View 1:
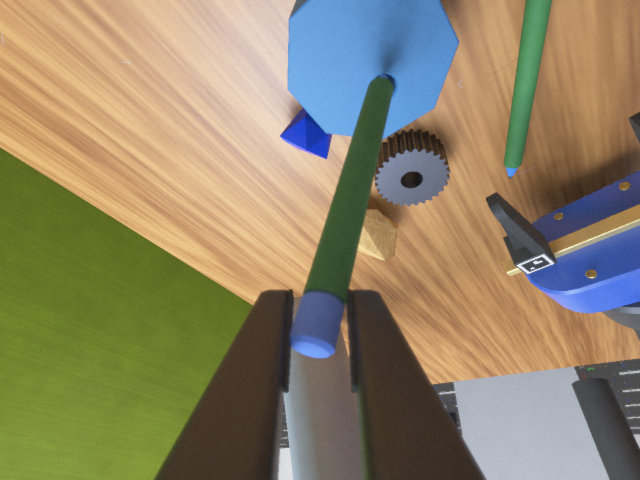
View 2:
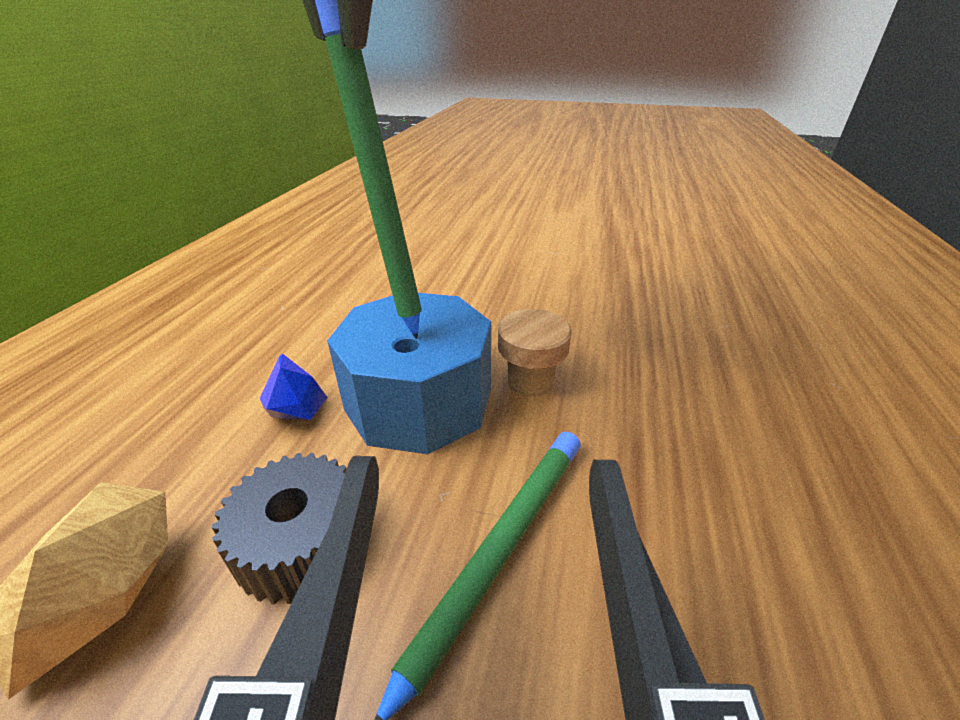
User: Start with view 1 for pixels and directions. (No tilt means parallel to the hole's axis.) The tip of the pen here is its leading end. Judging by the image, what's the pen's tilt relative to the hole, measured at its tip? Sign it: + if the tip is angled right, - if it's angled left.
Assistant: 10.1°
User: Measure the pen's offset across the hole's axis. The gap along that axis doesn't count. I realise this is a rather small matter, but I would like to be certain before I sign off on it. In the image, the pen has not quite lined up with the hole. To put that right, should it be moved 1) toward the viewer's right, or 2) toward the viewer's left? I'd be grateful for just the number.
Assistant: 2
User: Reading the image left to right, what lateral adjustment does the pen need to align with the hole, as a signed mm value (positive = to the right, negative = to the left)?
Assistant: -0.8 mm
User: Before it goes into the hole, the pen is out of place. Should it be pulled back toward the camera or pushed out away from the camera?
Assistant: Pushed out
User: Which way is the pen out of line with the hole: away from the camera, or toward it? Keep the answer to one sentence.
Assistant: It is out of line toward the camera.
